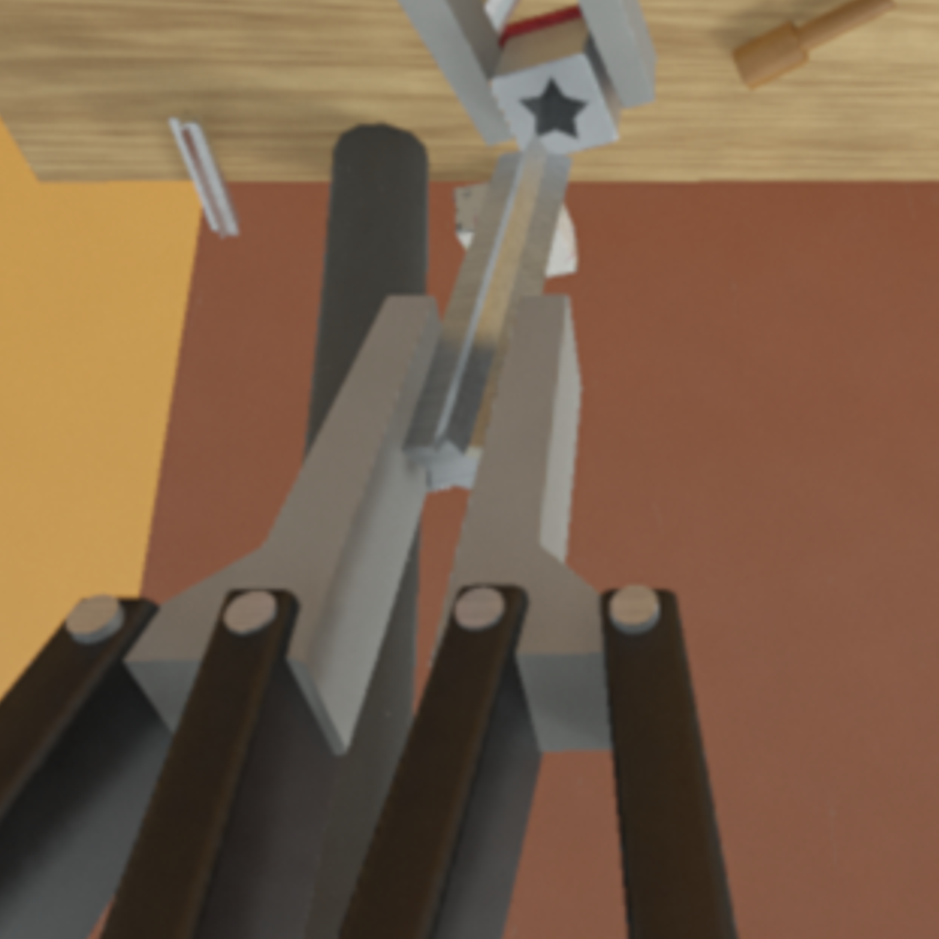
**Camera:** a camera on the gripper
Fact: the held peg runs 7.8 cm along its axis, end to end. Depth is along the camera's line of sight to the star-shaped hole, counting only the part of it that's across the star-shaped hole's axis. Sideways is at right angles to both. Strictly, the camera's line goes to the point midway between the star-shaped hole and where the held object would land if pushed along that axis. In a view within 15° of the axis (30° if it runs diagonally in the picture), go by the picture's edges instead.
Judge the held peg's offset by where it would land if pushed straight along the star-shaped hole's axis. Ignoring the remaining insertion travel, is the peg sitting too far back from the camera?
Yes.
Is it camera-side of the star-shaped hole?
No.
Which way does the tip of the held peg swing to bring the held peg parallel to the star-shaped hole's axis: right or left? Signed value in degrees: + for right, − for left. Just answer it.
0
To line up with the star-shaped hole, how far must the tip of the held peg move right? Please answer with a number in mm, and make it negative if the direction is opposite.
+0.4
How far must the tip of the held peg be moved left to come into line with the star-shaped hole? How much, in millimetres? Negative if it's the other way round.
-0.4
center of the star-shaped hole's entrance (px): (554, 111)
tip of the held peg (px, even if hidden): (537, 163)
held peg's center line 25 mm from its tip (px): (517, 237)
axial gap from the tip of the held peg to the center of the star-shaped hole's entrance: 11.6 mm
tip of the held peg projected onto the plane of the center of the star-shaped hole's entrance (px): (546, 134)
